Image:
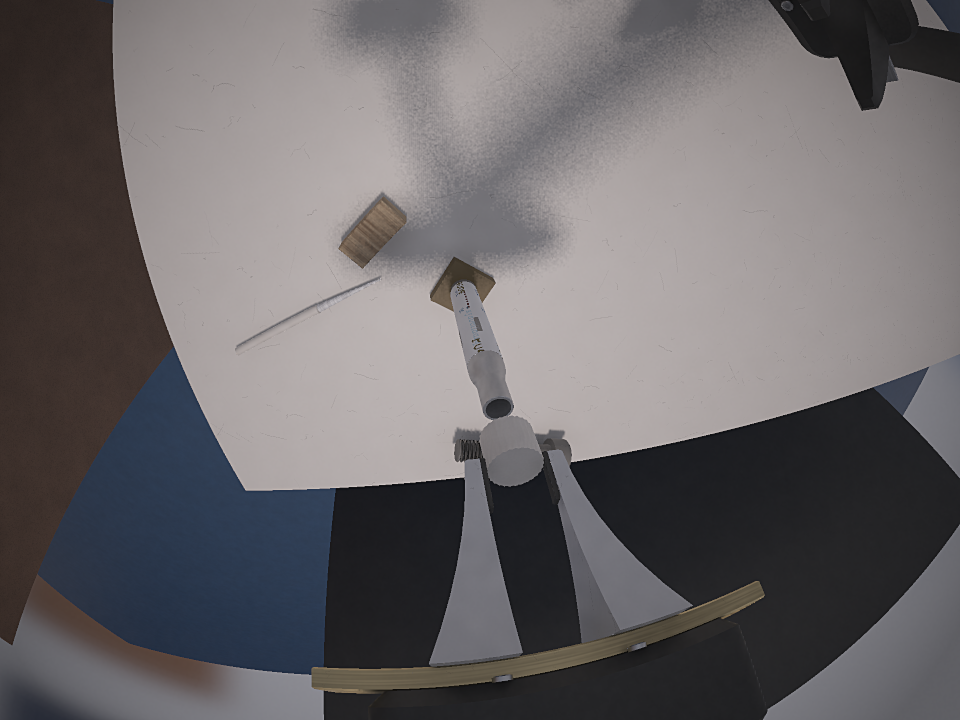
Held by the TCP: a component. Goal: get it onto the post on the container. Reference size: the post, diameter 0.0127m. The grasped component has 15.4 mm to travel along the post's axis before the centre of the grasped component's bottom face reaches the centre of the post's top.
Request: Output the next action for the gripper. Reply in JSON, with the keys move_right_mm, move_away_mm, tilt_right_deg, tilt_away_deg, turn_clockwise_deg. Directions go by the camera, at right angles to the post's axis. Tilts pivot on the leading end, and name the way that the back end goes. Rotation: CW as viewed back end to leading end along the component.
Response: {"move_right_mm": 0.2, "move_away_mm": -0.2, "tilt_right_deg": 0, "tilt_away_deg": 0, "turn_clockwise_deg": 0}
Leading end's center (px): [506, 435]
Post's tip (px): [498, 408]
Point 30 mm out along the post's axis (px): [515, 464]
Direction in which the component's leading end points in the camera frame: [-0.16, -0.55, 0.82]
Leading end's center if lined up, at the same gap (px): [506, 435]
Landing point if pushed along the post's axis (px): [498, 409]
